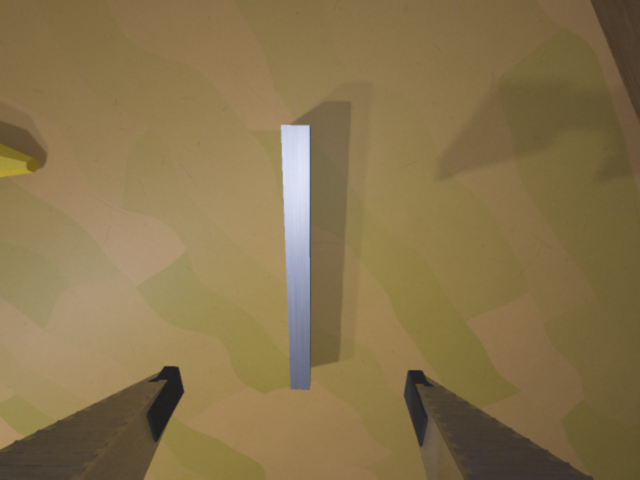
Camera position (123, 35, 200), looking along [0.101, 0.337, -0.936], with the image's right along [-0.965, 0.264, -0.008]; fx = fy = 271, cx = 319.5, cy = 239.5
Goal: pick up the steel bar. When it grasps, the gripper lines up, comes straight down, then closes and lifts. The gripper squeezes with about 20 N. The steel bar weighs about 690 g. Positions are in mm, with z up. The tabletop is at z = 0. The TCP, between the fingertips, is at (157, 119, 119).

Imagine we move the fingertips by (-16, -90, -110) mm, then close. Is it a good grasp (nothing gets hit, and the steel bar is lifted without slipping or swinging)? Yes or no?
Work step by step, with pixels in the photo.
Open fingertips: (226, 135) and (360, 137)
Their height above the table: 10 mm
Way in: clear.
The fingers overlap it by 15 mm from their tips.
Width at the pads: 16 mm
Once gripped, the pads press on it head-on.
Weight: about 690 g
Center of mass: (299, 274), 100 mm horizontally from the middle of where it's gripped
That's more twist than the pads can resist.
Answer: No

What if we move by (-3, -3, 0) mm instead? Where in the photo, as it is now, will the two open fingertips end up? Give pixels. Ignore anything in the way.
(186, 372) and (411, 376)

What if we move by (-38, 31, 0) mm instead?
(297, 415) and (507, 419)
